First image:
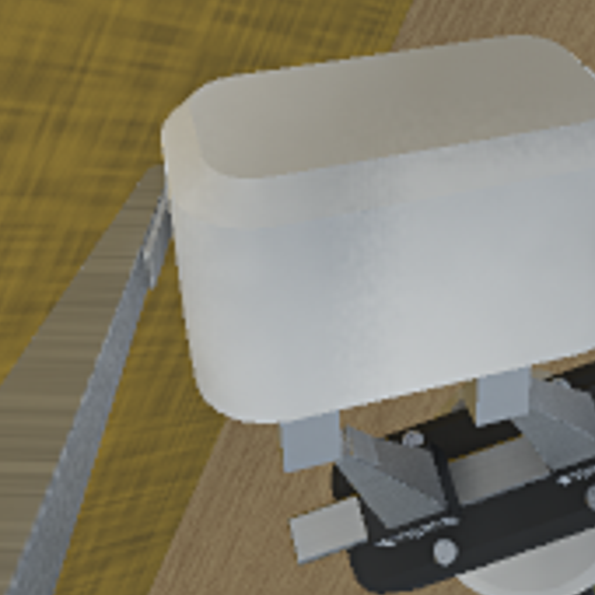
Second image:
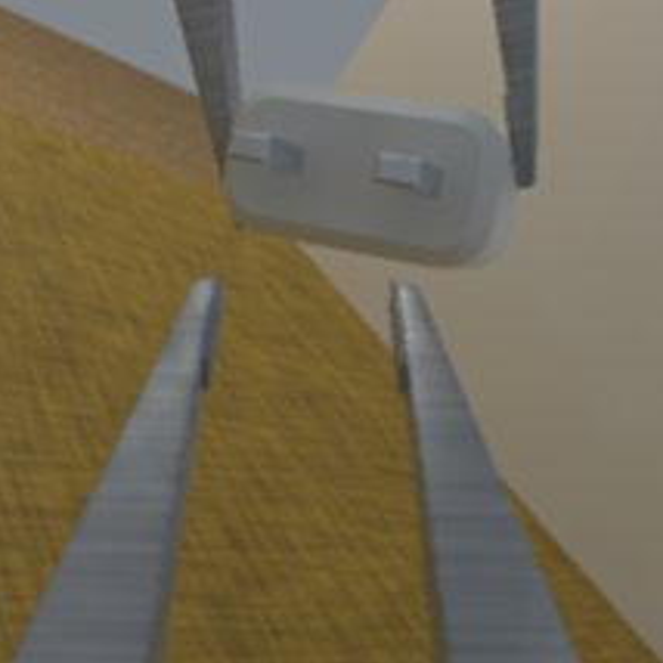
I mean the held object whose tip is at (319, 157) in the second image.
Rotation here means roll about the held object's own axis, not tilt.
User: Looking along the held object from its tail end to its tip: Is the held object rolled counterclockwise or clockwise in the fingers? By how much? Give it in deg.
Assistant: Counterclockwise, 18°
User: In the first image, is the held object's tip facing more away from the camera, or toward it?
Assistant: Away
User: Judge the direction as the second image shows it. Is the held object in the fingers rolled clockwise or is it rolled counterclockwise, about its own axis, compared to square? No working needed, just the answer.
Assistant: Clockwise
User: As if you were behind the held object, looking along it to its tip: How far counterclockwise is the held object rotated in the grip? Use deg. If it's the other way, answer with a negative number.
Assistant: +18
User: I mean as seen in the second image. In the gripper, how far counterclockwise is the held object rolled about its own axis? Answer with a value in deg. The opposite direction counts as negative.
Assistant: -18
